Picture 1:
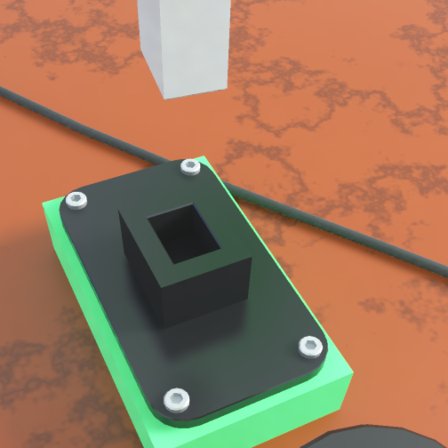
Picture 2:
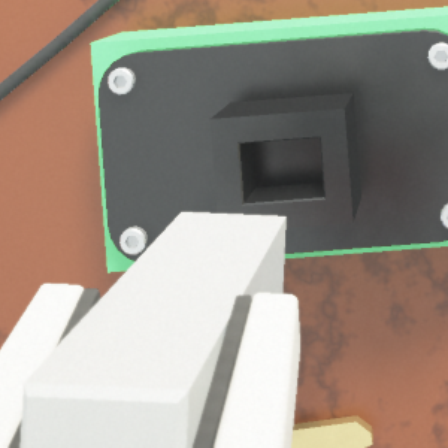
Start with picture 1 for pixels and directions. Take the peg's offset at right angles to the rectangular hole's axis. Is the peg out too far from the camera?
No

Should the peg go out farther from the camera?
Yes

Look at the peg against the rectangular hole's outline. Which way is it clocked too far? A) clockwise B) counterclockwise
A

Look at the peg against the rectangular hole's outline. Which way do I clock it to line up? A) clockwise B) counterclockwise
B
